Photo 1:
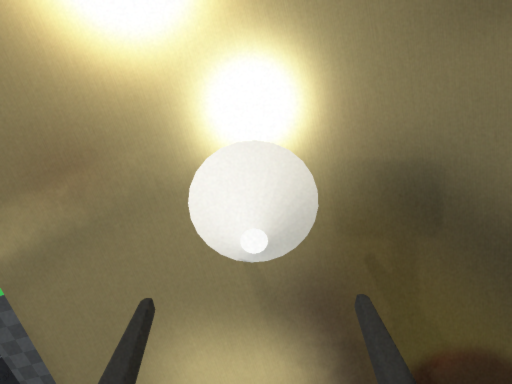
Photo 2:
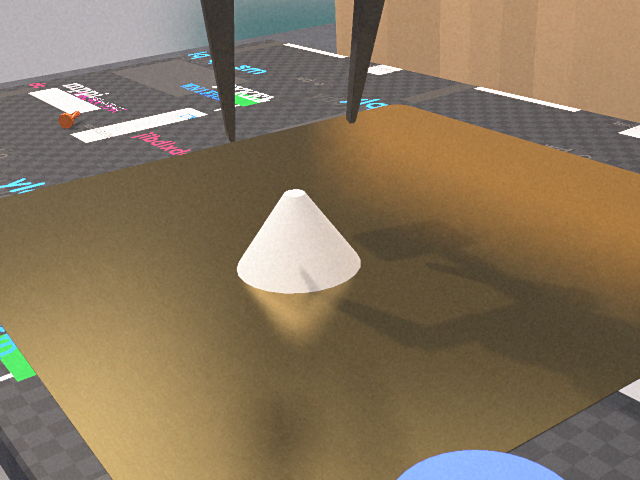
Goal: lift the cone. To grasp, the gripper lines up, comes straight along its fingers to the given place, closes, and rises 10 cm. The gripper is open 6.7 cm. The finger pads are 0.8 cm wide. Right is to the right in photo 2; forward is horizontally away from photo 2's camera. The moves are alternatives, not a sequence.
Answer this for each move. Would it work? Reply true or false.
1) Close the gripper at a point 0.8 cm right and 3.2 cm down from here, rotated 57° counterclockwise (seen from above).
false
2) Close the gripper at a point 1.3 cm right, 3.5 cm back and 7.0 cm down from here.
false
